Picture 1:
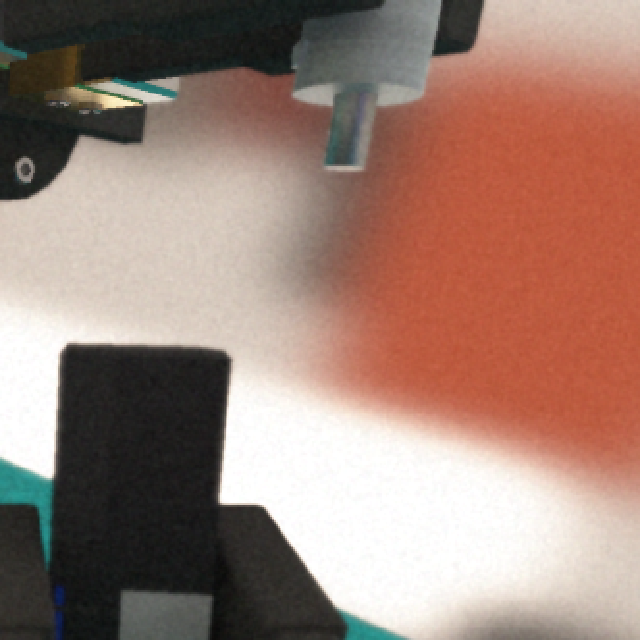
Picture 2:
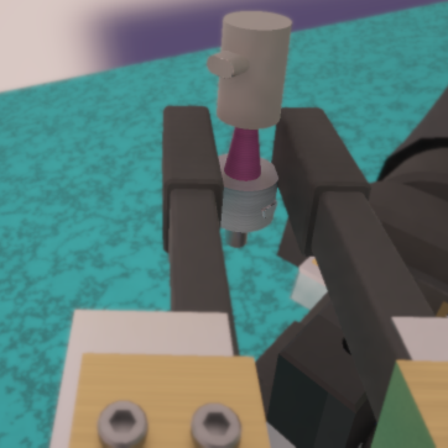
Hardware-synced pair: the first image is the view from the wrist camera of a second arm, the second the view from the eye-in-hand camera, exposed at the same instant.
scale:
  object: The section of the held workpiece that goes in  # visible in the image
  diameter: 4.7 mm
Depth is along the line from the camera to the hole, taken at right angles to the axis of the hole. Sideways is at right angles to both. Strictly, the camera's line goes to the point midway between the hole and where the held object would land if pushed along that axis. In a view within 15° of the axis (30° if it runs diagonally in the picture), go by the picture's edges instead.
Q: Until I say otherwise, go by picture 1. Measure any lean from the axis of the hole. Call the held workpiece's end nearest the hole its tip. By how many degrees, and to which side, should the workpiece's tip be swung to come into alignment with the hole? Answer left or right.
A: 4 degrees, right
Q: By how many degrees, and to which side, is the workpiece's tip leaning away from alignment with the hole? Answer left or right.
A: 4 degrees, left
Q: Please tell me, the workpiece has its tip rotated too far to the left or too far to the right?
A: Too far to the left.
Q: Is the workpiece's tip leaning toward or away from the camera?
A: It's leaning away from the camera.
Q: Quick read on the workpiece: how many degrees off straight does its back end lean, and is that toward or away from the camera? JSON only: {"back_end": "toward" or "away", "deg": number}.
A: {"back_end": "toward", "deg": 3}
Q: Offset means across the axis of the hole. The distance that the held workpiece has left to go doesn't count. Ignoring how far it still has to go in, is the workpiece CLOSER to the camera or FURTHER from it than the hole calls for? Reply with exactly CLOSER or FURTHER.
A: FURTHER
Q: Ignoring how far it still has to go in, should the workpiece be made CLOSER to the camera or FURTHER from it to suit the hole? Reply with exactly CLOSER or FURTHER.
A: CLOSER
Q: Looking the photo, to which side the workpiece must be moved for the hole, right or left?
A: Left
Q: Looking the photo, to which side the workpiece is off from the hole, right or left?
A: Right
